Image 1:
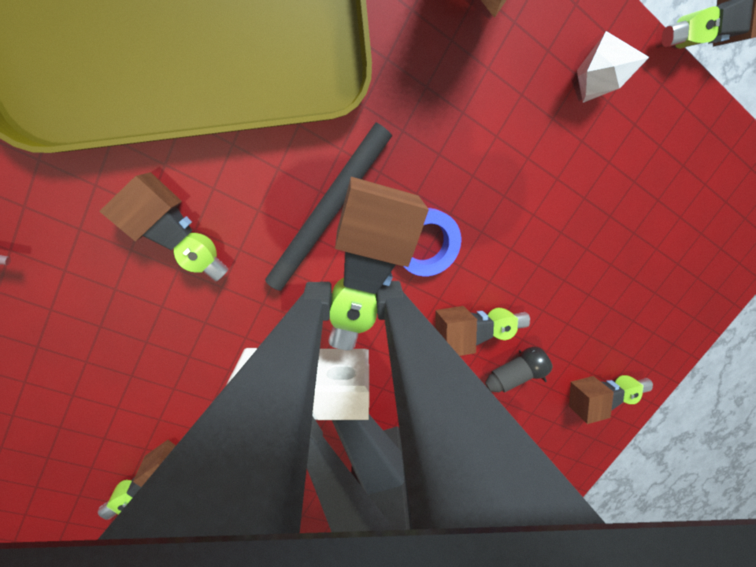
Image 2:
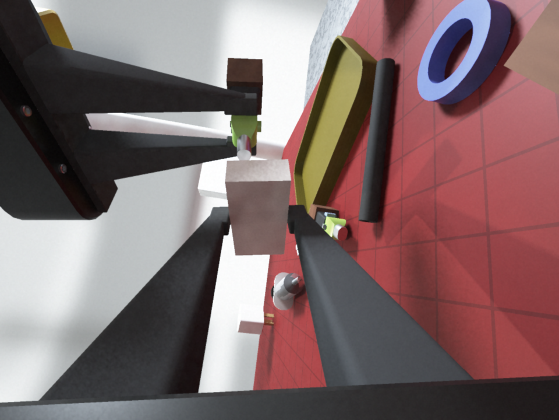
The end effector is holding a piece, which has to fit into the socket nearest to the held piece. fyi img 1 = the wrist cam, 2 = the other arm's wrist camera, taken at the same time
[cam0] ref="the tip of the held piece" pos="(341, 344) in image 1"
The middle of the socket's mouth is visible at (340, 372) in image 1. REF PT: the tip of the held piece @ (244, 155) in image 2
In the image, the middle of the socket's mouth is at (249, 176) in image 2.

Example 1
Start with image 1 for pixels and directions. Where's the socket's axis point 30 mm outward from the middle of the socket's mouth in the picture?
(338, 309)

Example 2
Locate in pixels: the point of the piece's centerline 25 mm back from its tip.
(358, 289)

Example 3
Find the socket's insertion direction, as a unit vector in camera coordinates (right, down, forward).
[0.00, 0.91, 0.42]

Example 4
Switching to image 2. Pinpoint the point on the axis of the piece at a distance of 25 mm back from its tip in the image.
(244, 120)

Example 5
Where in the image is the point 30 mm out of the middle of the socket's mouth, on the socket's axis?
(249, 141)

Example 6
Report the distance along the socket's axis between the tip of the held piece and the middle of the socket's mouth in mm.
16.1 mm

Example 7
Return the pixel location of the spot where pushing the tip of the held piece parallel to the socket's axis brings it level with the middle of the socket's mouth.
(243, 175)

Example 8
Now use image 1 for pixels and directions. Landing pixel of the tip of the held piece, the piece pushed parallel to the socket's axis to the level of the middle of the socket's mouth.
(342, 376)

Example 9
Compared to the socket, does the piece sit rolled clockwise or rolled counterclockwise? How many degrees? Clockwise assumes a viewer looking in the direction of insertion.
2.3° counterclockwise

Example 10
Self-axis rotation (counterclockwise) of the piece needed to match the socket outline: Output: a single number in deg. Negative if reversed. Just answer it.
-2.3

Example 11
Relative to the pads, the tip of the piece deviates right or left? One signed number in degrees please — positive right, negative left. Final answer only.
-15.7

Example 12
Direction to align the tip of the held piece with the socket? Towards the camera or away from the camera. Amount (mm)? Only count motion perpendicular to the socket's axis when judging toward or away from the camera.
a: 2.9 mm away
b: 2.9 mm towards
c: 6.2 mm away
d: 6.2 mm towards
a

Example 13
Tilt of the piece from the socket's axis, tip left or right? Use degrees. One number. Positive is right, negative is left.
-15.7

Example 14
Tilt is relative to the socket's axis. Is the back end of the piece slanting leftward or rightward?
It slants rightward.

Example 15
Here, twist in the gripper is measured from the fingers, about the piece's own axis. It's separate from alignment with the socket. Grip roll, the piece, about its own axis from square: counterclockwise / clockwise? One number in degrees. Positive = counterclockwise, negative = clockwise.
0.0
